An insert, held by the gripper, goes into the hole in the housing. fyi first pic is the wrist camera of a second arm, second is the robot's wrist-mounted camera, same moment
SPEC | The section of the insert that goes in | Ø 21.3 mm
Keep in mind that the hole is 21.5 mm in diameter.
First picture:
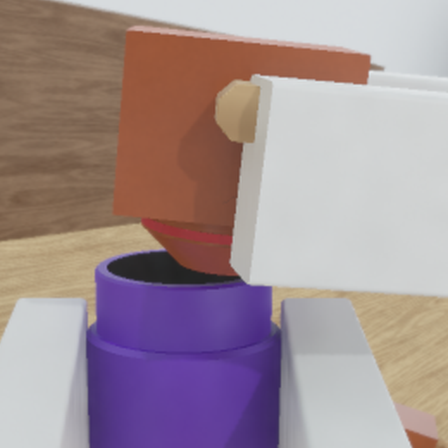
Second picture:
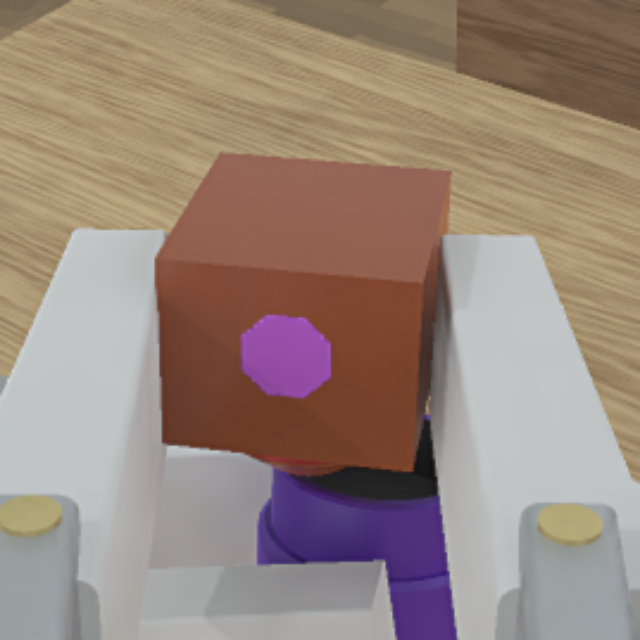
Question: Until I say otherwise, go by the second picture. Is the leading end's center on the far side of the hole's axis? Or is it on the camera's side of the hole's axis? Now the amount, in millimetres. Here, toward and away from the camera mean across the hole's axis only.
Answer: 4 mm to the camera's side
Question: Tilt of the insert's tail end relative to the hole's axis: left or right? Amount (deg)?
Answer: 1° left
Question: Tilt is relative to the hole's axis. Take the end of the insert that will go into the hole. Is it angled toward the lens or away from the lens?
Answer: Away from the lens
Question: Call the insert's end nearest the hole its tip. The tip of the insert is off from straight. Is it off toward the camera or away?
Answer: away
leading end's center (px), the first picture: [218, 265]
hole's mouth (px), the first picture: [183, 266]
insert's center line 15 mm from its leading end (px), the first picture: [231, 150]
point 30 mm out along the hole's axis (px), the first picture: [183, 38]
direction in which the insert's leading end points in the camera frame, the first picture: [-0.10, 0.94, 0.33]
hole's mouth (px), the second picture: [383, 453]
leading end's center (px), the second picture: [308, 449]
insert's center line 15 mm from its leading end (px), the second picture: [310, 329]
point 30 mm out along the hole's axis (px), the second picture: [399, 198]
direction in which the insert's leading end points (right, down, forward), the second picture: [-0.01, 0.88, 0.48]
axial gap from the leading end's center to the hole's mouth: 2 mm
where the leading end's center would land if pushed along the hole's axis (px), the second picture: [307, 464]
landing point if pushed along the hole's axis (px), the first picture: [218, 279]
